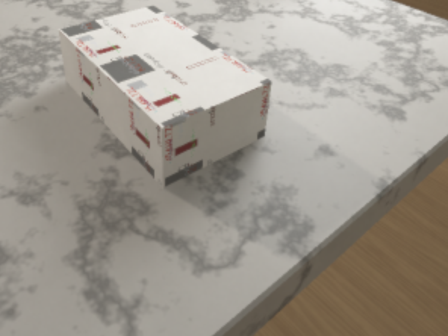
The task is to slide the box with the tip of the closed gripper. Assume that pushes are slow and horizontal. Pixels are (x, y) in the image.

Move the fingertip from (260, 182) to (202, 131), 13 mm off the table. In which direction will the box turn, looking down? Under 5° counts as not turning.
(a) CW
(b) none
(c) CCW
b
